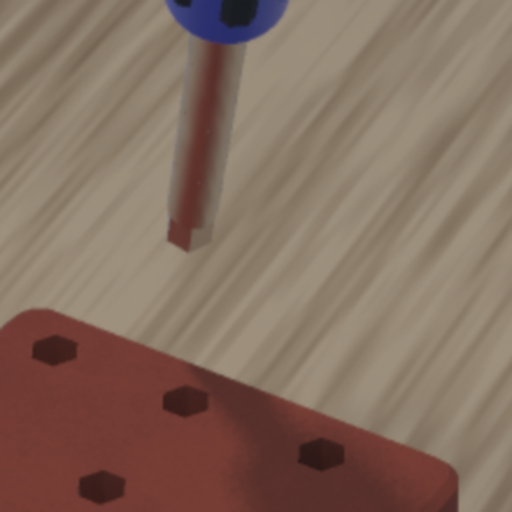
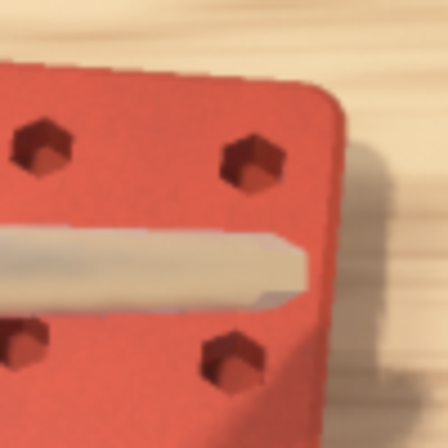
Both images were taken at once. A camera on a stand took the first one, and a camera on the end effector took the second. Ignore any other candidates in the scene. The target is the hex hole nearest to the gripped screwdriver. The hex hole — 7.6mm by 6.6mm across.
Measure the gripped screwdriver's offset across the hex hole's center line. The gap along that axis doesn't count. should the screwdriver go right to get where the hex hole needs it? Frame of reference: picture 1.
no
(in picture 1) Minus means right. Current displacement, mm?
-1.0 mm
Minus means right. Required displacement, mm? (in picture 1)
1.0 mm
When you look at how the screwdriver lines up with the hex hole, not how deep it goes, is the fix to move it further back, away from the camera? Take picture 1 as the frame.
No
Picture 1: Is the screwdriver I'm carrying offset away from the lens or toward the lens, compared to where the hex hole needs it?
It's offset away from the lens.
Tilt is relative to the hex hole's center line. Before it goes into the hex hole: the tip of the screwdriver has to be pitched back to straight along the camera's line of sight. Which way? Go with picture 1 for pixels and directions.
Toward the lens
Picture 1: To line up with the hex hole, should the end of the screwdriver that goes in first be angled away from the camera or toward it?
toward
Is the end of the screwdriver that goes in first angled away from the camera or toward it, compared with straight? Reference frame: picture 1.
away
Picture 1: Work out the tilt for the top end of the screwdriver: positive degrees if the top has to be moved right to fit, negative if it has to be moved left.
-4°
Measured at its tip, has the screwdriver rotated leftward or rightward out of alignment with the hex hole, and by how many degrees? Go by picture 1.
Leftward, 4°
